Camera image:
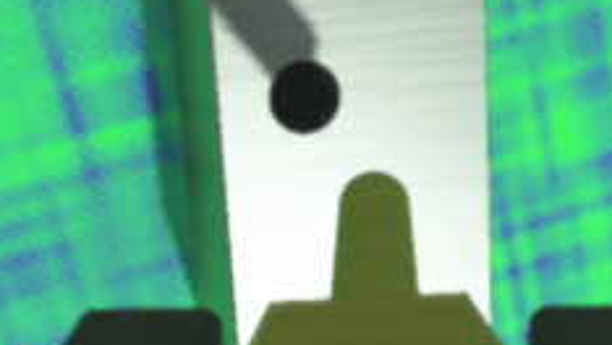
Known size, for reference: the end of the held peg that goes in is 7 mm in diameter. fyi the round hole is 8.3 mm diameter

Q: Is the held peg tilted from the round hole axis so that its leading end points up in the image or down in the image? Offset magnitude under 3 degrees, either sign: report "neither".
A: neither
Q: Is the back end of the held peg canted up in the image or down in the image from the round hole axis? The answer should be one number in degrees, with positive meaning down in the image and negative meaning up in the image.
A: 1
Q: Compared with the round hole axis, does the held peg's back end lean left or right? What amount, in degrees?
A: left, 16 degrees
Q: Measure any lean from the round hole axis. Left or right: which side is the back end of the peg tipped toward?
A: Left
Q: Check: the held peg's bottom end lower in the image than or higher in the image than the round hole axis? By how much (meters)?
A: lower, 0.007 m
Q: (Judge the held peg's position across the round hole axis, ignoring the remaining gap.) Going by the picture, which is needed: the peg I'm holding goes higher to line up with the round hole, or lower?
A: higher
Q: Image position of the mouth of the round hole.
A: (304, 97)
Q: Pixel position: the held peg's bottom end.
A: (374, 205)
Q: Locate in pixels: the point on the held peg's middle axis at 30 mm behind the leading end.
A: (374, 313)
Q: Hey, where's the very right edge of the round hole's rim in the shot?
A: (341, 95)
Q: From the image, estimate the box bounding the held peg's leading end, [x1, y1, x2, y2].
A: [337, 170, 410, 240]
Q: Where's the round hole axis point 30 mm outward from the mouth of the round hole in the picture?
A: (385, 154)
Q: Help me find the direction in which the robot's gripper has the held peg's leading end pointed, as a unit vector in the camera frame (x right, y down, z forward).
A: [0.00, -0.33, 0.94]
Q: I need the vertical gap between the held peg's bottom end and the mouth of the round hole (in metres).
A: 0.021 m
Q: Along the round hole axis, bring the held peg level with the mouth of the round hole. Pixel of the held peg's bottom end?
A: (319, 159)
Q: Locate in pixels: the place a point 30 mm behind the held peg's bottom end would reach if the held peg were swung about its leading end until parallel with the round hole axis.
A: (489, 303)
